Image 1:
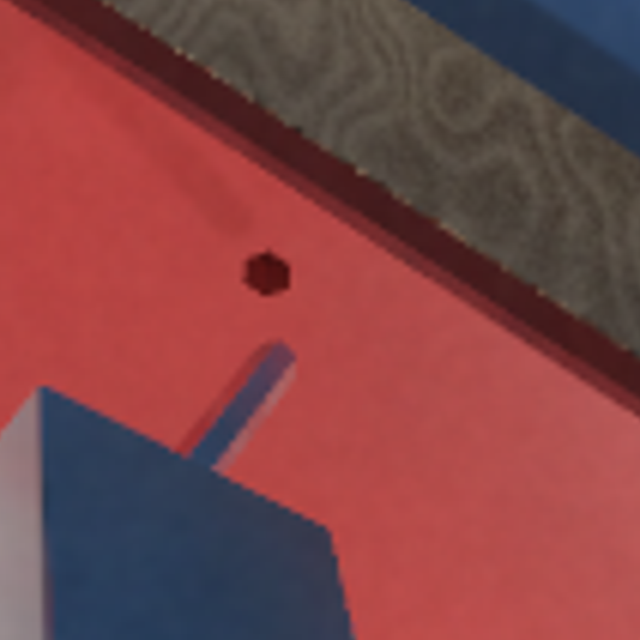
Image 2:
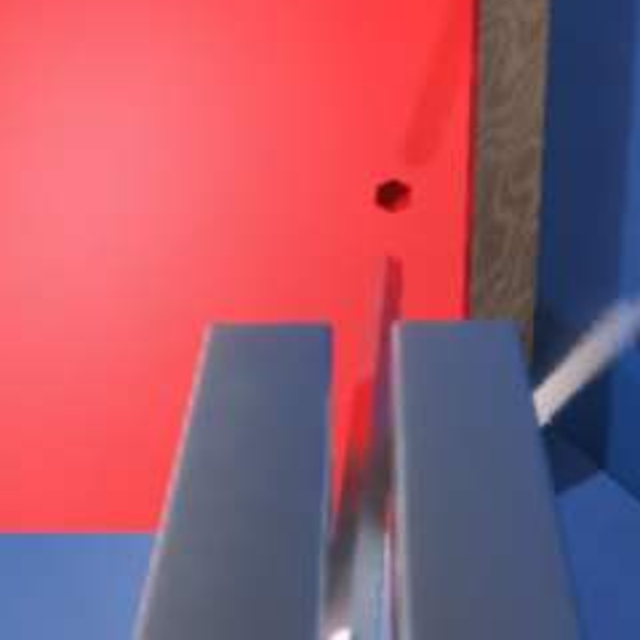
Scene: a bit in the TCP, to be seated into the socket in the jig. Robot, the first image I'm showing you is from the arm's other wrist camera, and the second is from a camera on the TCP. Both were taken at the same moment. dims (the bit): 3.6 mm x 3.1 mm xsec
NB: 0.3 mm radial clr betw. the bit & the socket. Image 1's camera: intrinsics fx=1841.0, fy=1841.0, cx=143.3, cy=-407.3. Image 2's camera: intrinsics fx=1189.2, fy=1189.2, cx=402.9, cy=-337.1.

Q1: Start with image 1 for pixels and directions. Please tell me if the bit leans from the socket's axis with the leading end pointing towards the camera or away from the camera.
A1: away
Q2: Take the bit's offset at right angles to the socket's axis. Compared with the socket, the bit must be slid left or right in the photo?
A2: Left
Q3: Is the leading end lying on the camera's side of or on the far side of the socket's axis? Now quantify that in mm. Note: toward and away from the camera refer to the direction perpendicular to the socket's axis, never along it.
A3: far side, 2 mm
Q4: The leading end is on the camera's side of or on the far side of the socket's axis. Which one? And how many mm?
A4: far side, 2 mm
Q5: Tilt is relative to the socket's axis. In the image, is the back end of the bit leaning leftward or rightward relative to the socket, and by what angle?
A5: Leftward, 18°
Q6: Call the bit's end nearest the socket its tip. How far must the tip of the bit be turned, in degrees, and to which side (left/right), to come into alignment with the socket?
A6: 18 degrees, left
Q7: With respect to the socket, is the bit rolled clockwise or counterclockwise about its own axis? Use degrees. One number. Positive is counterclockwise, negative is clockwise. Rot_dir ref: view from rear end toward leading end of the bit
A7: 0
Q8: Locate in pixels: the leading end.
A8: [278, 359]
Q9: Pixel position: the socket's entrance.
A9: [267, 274]
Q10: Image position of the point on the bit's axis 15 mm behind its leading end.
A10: [202, 457]
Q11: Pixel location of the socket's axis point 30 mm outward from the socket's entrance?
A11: [241, 550]
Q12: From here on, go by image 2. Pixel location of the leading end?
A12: [387, 271]
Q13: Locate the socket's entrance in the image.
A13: [393, 196]
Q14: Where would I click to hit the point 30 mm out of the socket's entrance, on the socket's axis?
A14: [393, 444]
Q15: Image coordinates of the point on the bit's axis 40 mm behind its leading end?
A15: [362, 515]
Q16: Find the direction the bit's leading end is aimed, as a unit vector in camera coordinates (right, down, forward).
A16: [0.03, 0.10, 0.99]
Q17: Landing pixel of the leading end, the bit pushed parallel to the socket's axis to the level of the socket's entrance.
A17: [387, 212]
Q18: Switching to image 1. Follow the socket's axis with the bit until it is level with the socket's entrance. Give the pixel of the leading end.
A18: [283, 292]
